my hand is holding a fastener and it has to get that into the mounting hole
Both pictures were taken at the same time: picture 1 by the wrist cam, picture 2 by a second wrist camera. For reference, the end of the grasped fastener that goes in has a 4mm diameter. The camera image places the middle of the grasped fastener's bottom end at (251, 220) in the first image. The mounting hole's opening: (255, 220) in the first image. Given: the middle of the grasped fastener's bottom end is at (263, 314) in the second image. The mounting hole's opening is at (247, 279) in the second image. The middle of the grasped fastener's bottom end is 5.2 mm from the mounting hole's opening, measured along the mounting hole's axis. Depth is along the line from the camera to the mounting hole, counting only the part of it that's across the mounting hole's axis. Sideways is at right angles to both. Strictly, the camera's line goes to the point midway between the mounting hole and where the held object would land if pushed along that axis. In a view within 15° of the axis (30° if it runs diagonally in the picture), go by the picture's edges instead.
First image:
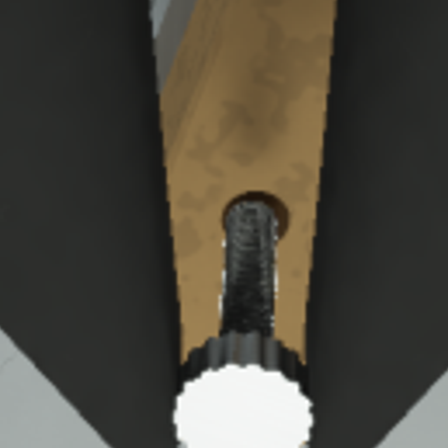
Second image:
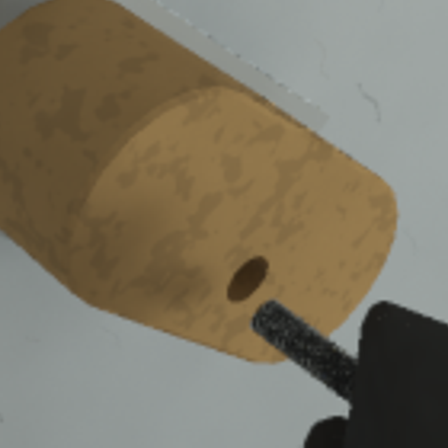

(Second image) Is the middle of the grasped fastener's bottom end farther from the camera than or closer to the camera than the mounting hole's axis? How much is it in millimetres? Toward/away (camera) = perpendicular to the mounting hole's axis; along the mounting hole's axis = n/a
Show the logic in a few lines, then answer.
The second image: leading end at (263, 314), mounting hole at (247, 279)
The first image: leading end at (251, 220), mounting hole at (255, 220)
Let g be the gap along the axis, d the offset away from the second image's camera, and s the offset downward in the second image
s ≈ 1.8 mm
In the second image it looks 3.2 mm out along the axis: 0.87 g + 0.49 d = 3.2
In the first image it looks -0.3 mm across the axis (right is positive): -0.47 d - 0.88 s = -0.3
Solving: g = 5.2 mm, d = -2.7 mm
=> closer, 2.7 mm

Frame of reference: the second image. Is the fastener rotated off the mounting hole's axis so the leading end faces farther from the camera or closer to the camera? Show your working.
Leading end at (263, 314)
10 mm back along its center line: (340, 372)
If it were straight, that would be at (338, 371)
The difference has a component of 3.1 px farther from the camera
At about 4.54 px/mm, that's 3.1 / 4.54 = 0.7 mm
Its back end leans asin(0.7 / 10) = 4° that way, so its leading end points closer to the camera
=> closer
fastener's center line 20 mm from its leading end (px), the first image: (244, 386)
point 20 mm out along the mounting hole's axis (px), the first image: (256, 365)
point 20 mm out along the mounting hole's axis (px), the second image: (397, 391)
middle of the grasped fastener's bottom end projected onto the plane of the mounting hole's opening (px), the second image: (226, 285)
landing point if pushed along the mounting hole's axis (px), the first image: (251, 186)

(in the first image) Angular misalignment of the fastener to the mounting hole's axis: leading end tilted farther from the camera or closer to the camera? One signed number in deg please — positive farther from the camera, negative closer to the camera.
-3

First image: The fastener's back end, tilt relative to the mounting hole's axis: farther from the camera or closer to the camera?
farther
